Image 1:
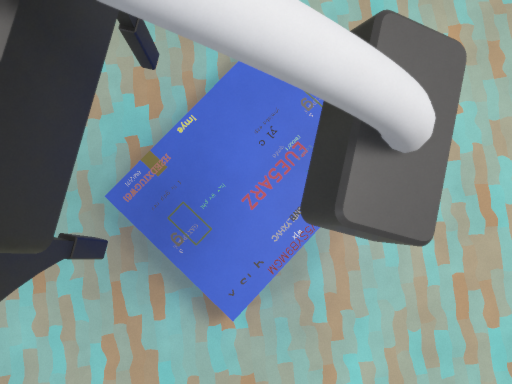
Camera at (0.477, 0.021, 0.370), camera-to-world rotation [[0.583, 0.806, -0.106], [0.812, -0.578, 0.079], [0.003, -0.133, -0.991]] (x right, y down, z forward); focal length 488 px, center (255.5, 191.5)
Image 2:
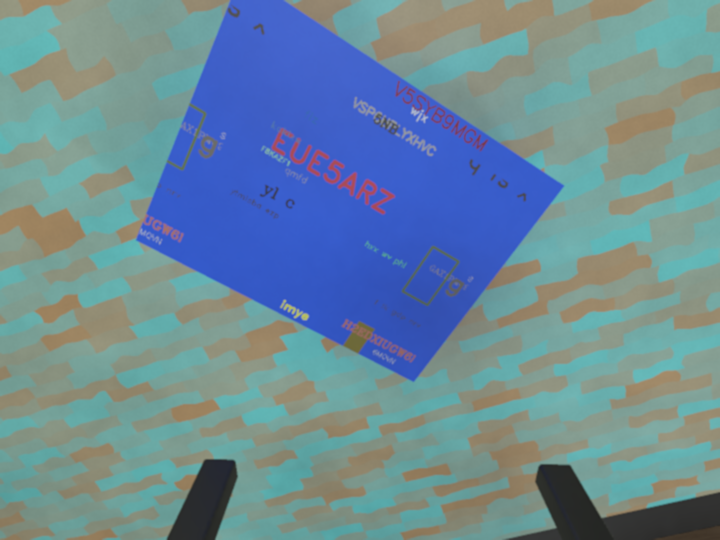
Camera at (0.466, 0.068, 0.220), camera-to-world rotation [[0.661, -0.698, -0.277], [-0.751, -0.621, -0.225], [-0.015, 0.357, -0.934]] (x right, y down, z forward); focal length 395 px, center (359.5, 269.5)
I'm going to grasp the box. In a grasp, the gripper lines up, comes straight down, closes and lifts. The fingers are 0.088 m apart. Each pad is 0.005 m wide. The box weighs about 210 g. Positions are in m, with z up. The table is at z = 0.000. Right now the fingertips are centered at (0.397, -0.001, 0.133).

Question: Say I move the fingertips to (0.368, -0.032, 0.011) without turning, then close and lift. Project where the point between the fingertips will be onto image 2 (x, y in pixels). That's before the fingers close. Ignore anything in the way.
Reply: (382, 359)

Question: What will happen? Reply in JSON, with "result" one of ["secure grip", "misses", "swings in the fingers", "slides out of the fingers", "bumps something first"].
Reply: {"result": "misses"}

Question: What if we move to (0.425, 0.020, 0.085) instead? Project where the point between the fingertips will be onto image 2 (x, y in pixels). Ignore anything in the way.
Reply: (387, 296)

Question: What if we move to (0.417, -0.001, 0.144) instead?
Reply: (441, 465)
